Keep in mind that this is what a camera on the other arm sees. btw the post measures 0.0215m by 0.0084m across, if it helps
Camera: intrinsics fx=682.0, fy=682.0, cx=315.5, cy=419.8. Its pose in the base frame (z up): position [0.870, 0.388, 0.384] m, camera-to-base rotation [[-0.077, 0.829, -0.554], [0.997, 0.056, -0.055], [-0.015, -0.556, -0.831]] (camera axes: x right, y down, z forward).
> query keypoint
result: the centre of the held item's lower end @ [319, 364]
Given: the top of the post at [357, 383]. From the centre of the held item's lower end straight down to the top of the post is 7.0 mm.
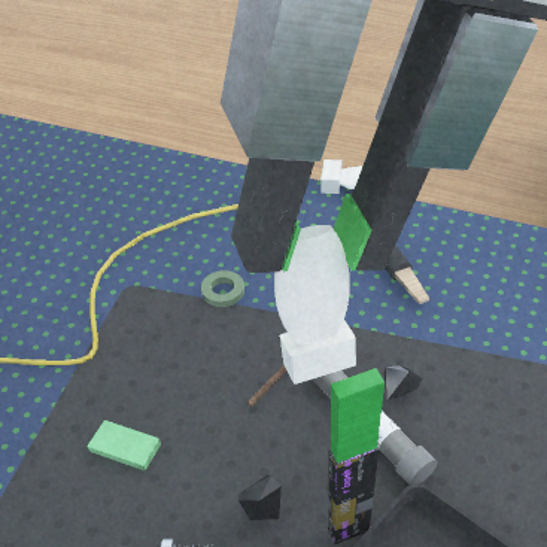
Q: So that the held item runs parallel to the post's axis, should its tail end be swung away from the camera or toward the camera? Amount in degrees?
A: toward, 9 degrees
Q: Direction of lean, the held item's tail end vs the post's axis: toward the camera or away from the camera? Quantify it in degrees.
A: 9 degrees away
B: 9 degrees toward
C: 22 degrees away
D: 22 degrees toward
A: A
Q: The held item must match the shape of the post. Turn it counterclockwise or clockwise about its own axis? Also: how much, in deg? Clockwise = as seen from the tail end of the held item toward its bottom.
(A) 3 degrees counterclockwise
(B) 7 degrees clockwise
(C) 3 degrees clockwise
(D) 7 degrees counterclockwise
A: A
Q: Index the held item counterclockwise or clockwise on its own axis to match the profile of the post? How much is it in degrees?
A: counterclockwise, 3 degrees
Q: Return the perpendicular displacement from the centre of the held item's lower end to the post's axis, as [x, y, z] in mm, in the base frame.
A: [3.6, 16.5, 0.0]
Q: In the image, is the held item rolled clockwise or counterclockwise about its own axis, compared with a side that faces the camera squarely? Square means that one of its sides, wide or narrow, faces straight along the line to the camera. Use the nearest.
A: counterclockwise
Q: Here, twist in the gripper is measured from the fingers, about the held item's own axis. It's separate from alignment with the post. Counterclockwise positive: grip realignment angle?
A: +3°
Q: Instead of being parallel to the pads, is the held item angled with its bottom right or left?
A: right
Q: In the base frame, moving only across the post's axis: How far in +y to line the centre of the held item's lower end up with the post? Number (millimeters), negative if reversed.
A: 17
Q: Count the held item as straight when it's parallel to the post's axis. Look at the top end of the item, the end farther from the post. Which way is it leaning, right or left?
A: Left
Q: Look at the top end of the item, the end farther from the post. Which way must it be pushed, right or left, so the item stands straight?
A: Right
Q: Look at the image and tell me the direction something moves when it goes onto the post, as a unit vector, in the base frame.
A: [0.00, 0.00, -1.00]
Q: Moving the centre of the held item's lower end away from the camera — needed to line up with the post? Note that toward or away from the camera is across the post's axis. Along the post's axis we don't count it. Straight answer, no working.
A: no
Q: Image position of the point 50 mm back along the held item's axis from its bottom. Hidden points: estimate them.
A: [310, 264]
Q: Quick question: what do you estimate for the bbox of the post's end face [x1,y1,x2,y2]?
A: [330, 368, 384, 398]
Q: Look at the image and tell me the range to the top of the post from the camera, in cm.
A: 29.3 cm
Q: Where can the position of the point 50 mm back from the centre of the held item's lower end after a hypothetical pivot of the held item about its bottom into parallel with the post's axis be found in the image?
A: [318, 278]
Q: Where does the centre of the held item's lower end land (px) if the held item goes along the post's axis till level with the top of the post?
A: [319, 374]
